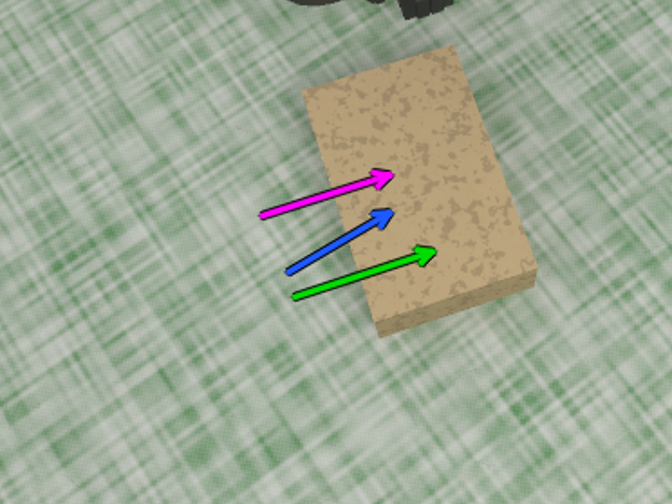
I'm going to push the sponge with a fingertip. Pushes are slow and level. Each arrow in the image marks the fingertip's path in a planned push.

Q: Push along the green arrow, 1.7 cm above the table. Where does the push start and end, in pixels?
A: From (294, 297) to (432, 251)

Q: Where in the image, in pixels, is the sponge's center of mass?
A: (417, 188)

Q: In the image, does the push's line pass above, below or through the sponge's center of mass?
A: Below it

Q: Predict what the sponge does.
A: It slides, and turns counterclockwise by about 30° (seen from above).
